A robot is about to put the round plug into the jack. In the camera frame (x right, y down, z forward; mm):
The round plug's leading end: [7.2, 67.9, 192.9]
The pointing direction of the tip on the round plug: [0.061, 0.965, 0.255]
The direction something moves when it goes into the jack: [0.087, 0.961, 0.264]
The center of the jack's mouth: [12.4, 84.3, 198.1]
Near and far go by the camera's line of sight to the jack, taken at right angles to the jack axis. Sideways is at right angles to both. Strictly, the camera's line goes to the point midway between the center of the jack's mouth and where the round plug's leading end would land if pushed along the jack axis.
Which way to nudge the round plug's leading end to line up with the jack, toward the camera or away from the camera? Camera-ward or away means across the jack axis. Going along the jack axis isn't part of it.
away
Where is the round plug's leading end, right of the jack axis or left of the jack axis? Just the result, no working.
left
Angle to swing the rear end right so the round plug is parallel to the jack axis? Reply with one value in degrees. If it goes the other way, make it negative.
-1.5
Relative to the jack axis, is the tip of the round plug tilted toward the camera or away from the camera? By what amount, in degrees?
toward, 0.6°
